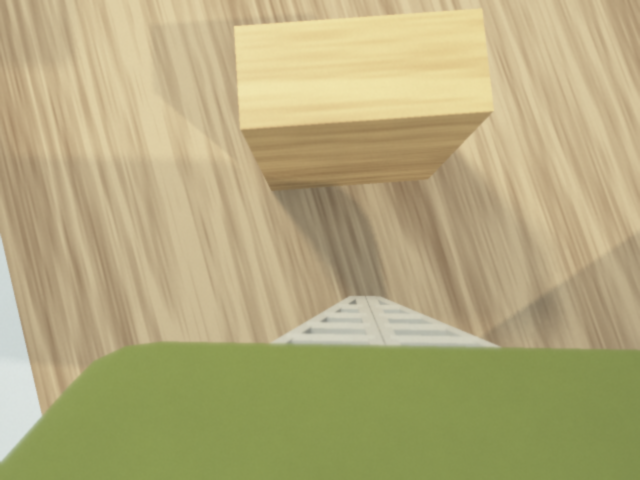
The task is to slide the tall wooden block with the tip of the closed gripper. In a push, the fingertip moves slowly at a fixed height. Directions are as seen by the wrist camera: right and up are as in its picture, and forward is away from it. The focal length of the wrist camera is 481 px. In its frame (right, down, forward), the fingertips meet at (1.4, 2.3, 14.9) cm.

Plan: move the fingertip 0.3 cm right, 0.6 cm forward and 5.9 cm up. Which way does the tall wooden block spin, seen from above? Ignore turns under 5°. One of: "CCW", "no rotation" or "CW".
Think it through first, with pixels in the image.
The push goes from (364, 314) to (371, 129).
In the image, it goes mostly up.
The center of mass is at (352, 120). Projected to the push's height, it's at (349, 138).
The push's line passes right of the center of mass.
Pushing up, right of the center of mass, turns it counterclockwise.
Answer: CCW

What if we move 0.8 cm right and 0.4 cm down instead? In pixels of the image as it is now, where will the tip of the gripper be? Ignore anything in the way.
(389, 327)

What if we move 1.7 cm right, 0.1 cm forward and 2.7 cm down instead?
(417, 400)

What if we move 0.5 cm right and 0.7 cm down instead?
(379, 335)
